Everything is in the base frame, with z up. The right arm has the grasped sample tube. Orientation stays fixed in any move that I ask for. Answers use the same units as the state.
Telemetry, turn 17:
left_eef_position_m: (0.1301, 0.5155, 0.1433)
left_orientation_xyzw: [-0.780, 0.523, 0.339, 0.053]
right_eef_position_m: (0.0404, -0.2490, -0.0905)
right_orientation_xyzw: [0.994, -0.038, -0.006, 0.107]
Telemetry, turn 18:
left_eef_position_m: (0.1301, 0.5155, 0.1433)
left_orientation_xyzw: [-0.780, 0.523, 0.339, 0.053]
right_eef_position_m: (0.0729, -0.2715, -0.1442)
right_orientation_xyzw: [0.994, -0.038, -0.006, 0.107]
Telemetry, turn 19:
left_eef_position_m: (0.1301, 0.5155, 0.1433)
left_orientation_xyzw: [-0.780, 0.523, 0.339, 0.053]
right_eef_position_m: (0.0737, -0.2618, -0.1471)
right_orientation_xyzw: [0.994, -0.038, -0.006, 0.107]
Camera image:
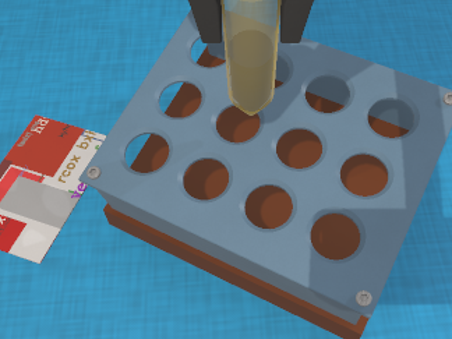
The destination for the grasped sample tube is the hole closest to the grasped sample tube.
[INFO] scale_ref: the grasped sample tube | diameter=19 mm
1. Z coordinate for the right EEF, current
-0.1471 m
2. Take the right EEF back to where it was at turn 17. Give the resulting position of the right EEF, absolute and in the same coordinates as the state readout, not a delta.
(0.0404, -0.2490, -0.0905)
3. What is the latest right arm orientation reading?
[0.994, -0.038, -0.006, 0.107]
